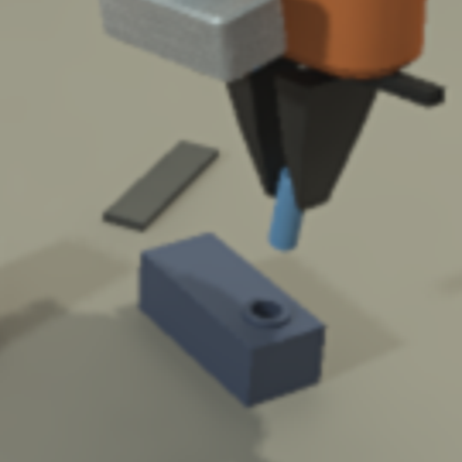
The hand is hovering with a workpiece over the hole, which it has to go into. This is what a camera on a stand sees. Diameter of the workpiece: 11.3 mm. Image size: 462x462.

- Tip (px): (282, 242)
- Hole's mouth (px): (266, 309)
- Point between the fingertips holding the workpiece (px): (296, 200)
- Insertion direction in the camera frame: [-0.06, 0.87, 0.49]
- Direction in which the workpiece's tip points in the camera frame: [-0.13, 0.75, 0.64]
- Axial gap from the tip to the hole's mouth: 2.58 cm
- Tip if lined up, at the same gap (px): (271, 251)
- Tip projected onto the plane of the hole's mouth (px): (277, 300)
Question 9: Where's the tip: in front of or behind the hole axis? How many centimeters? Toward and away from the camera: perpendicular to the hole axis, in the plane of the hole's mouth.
Can't tell exactly from this view: somewhere between 0.20 cm behind and 1.30 cm behind. A closer look or another angle would help.
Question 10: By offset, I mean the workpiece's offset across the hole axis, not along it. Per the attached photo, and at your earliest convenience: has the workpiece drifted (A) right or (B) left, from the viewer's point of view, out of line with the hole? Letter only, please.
A
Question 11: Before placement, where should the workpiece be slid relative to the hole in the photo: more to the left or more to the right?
It should be slid more to the left.
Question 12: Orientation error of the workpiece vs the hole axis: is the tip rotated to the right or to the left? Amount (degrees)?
Left, 5°
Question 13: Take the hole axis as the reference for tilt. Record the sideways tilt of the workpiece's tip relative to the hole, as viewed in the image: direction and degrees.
Left, 5°
